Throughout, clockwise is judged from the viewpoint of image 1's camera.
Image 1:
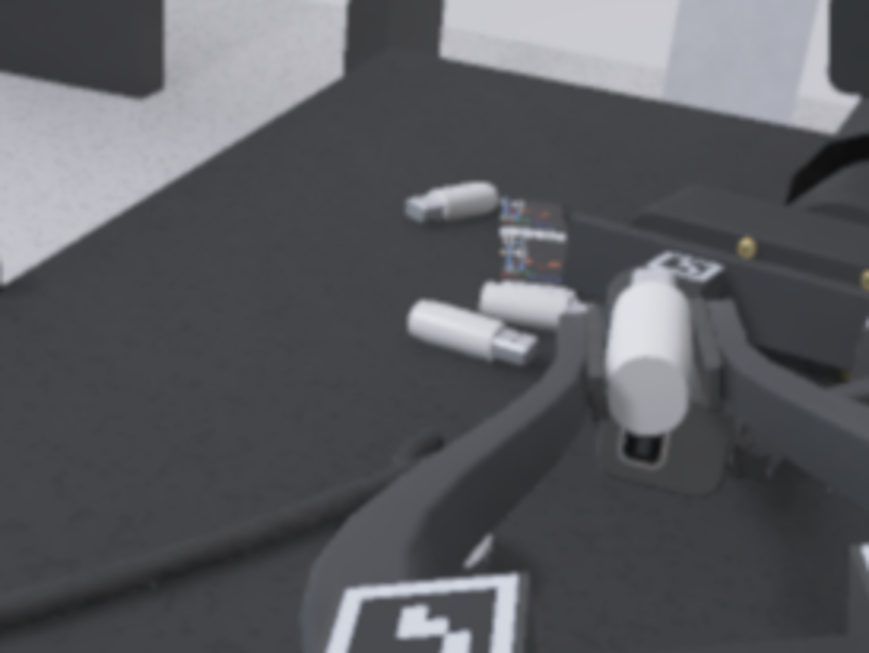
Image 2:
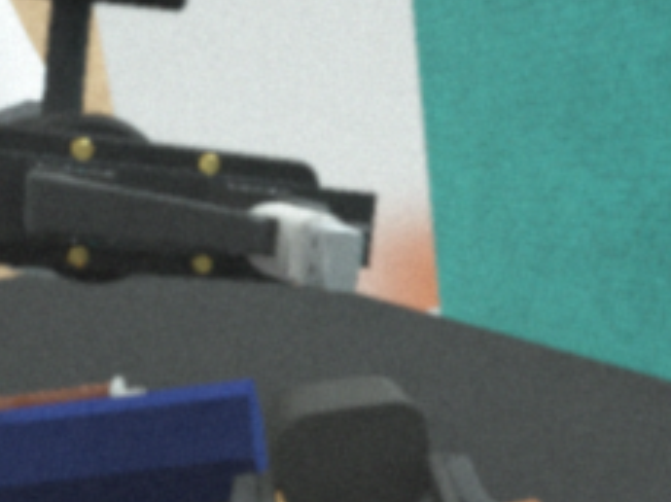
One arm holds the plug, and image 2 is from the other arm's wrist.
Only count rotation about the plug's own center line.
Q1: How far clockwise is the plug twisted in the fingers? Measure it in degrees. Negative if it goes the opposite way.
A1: 0
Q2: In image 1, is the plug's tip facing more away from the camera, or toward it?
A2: Away
